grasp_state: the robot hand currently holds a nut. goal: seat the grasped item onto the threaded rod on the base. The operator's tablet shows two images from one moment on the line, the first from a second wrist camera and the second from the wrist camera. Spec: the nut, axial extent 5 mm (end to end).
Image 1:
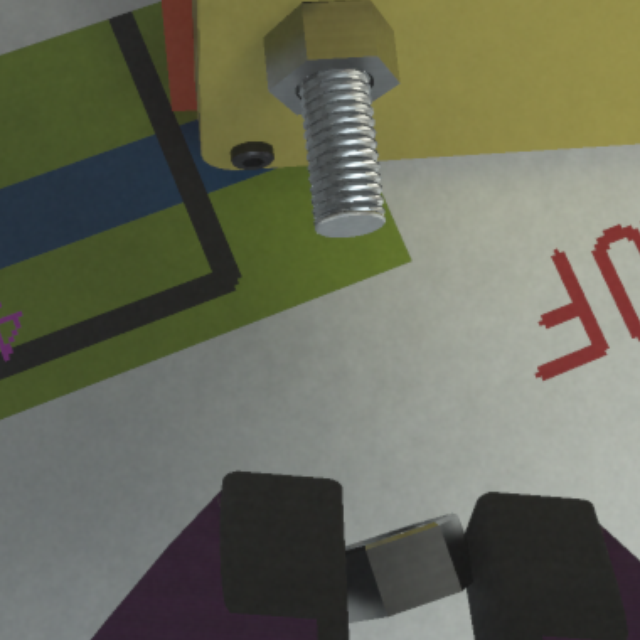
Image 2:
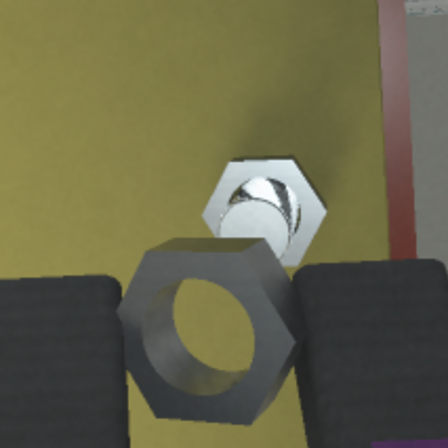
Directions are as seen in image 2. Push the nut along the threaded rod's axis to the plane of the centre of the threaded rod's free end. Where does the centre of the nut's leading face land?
[254, 249]

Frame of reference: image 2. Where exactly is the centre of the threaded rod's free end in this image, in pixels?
[254, 233]

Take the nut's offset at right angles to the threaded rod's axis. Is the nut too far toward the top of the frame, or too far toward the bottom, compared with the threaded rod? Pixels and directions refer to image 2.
Too far toward the bottom

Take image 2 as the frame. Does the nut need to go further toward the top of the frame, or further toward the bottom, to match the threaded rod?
Further toward the top

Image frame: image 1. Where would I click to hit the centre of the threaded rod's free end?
[350, 226]

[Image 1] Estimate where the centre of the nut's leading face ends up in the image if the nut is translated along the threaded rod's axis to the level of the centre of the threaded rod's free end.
[353, 221]

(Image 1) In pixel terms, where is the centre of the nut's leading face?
[388, 534]

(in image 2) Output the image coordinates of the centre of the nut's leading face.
[225, 316]

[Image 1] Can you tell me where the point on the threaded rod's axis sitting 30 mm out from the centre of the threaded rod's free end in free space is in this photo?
[392, 605]

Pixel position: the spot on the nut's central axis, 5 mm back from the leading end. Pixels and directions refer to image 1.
[410, 599]

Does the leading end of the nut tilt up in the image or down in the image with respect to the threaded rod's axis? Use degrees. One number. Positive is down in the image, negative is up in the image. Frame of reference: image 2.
-1

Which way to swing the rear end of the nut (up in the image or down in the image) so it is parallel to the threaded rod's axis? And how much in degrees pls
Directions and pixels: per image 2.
Up, 1 deg

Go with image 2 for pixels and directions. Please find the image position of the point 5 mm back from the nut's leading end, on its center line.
[197, 336]

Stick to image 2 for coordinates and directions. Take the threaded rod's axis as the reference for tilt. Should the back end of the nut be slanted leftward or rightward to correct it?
It should be slanted rightward.

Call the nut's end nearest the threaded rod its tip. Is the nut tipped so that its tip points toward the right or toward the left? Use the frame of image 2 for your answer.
Its tip points toward the right.

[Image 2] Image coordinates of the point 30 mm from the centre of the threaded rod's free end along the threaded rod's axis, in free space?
[216, 315]

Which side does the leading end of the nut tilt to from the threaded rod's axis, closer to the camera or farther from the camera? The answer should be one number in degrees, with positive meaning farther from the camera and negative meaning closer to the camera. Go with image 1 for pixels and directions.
-2

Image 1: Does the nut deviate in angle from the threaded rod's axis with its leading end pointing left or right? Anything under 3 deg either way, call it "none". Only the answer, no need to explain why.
Left

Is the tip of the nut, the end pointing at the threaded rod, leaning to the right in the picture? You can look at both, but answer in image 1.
No
